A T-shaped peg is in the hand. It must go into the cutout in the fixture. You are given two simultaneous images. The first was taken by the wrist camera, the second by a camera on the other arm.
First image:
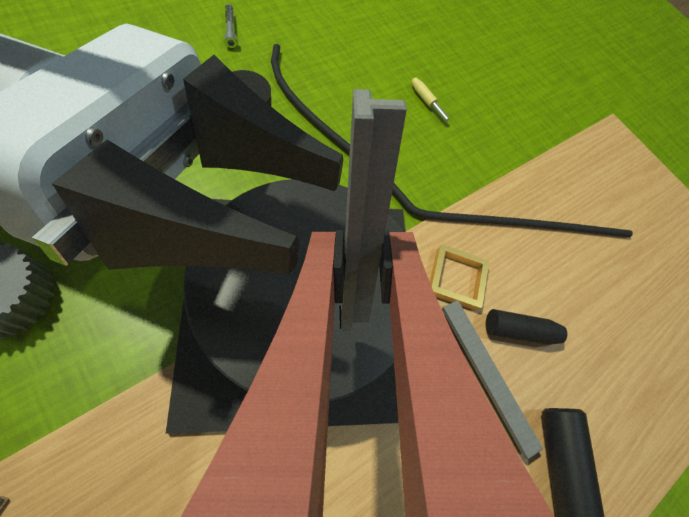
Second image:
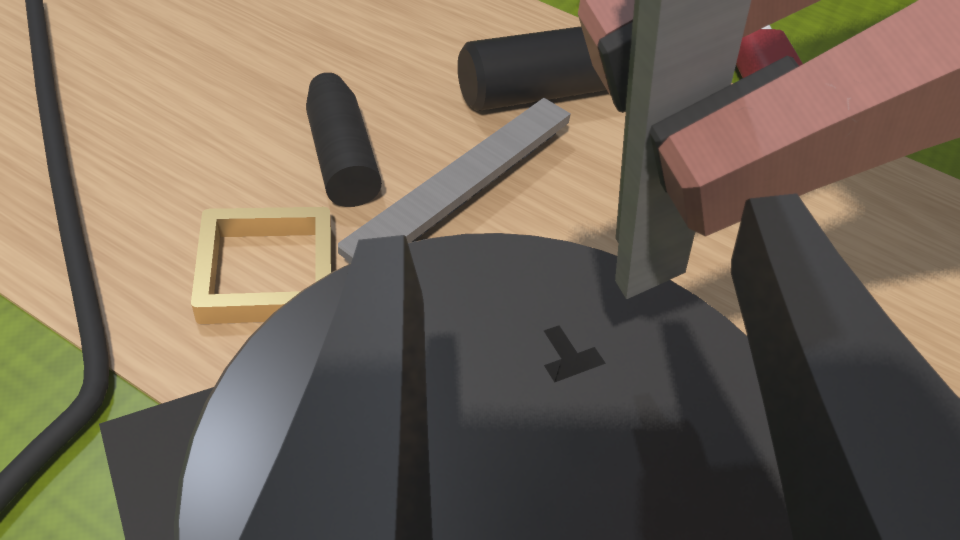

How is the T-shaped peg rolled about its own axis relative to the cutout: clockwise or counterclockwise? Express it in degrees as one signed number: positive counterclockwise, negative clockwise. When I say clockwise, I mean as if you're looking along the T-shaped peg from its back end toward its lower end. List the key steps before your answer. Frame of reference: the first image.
Across its lower end, its midline runs from (342, 319) to (367, 319)
Matched to the cutout, that would run from (342, 319) to (367, 318)
So it's rolled about 2° clockwise
Answer: -2
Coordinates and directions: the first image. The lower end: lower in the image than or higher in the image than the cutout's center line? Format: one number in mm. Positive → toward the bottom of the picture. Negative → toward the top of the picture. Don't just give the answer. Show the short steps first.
Lower end at (355, 319), cutout at (351, 317)
Gap along the axis ≈ 25.0 mm
Pushed straight in, it lands at (344, 332)
Its miss has a component of 15.6 px toward the bottom of the picture
Scale that way ≈ 2.22 px/mm
Offset = 15.6 / 2.22 = 7.0 mm
Answer: 7.0
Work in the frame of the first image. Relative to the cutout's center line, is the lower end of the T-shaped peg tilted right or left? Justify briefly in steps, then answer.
Lower end at (355, 319)
50 mm back along its center line: (365, 231)
If it were straight, that would be at (389, 274)
The difference has a component of 21.1 px left
At about 3.61 px/mm, that's 21.1 / 3.61 = 5.8 mm
Its back end leans asin(5.8 / 50) = 7° that way, so its lower end points right
Answer: right
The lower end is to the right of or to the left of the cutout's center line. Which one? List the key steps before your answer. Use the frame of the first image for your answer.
Lower end at (355, 319), cutout at (351, 317)
Gap along the axis ≈ 25.0 mm
Pushed straight in, it lands at (344, 332)
Its miss has a component of 6.4 px left
Scale that way ≈ 2.21 px/mm
Offset = 6.4 / 2.21 = 2.9 mm
Answer: left
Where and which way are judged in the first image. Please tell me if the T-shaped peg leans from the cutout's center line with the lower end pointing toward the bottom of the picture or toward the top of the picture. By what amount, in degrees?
down, 15°
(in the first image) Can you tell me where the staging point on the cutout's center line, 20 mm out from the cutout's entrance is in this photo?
(359, 305)
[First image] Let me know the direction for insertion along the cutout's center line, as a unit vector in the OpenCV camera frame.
[-0.17, 0.38, 0.91]
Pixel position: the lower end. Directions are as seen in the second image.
(639, 261)
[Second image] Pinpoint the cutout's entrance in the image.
(565, 349)
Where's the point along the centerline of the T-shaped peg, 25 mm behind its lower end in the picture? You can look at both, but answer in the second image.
(651, 171)
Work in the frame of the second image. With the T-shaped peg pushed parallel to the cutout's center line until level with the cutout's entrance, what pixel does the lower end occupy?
(606, 351)
